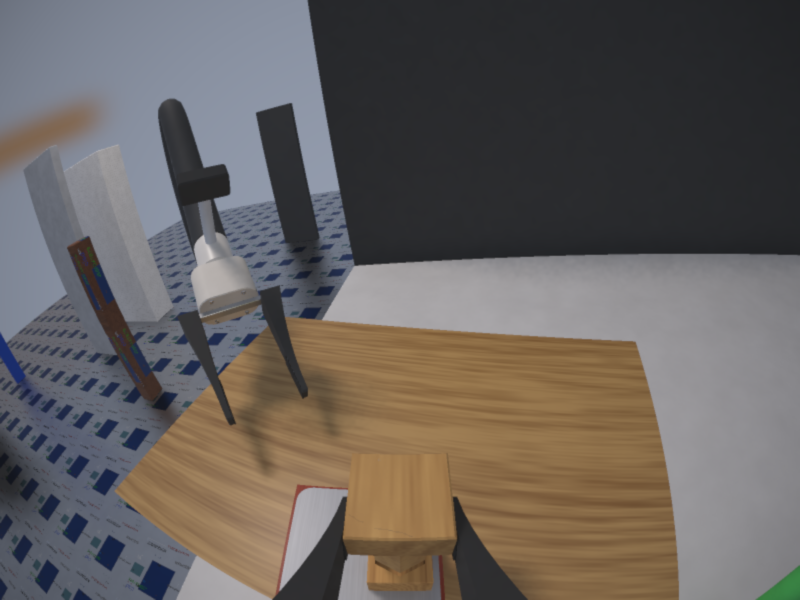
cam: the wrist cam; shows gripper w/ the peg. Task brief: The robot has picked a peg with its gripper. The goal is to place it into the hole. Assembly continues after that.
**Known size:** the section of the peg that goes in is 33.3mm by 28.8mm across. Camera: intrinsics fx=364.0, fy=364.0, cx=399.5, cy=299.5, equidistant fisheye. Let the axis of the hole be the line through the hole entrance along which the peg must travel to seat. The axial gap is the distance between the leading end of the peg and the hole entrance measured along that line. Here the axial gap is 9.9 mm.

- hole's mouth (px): [400, 551]
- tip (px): [399, 547]
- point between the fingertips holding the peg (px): [399, 506]
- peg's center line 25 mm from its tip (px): [399, 531]
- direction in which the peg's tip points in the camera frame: [0.00, 0.87, 0.49]
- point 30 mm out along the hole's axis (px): [400, 533]
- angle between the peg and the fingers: 60 degrees
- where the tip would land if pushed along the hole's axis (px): [399, 553]
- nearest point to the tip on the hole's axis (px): [400, 546]

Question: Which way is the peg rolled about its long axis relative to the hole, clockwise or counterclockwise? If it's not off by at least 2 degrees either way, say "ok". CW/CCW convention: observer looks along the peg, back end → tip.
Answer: ok

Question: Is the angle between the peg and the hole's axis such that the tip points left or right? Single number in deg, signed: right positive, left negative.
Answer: 0
